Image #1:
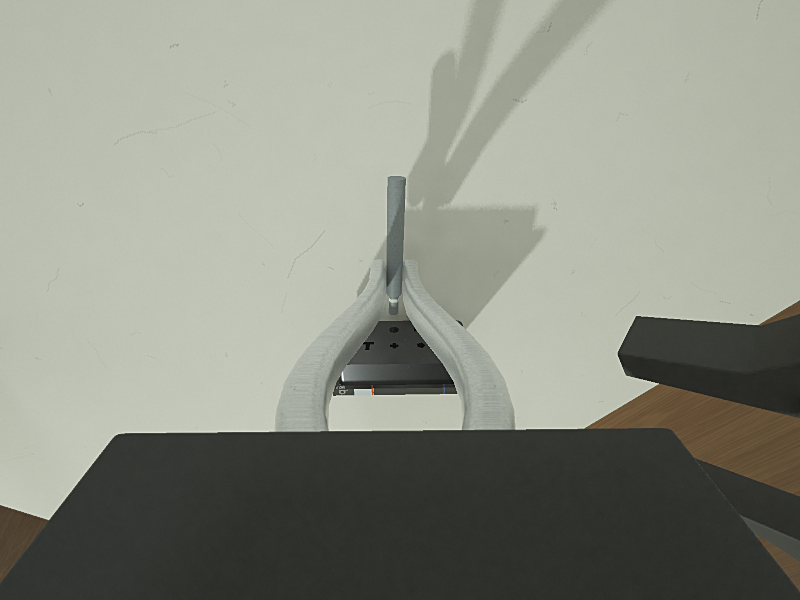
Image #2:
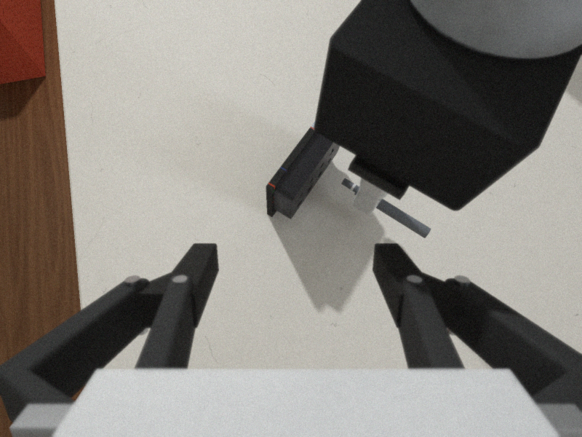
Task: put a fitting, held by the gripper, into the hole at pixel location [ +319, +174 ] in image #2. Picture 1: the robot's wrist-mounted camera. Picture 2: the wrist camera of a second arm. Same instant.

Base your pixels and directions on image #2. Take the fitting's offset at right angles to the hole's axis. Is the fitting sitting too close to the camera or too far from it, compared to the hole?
Too close
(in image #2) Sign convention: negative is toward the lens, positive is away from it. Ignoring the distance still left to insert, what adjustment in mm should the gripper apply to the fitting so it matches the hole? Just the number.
7.9
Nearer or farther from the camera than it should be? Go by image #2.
nearer
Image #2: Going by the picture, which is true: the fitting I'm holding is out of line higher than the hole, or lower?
higher
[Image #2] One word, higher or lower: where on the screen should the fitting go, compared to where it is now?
lower
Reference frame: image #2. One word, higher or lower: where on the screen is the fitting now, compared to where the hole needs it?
higher
